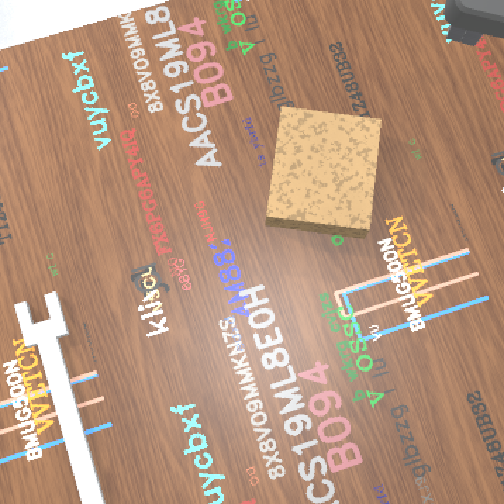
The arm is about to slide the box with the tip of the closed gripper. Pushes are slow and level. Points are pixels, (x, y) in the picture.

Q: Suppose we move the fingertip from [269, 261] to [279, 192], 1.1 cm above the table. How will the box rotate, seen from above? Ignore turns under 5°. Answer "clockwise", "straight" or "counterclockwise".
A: clockwise

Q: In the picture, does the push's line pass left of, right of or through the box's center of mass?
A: Left of it

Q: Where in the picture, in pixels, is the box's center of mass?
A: [322, 172]

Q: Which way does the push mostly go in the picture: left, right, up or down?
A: up
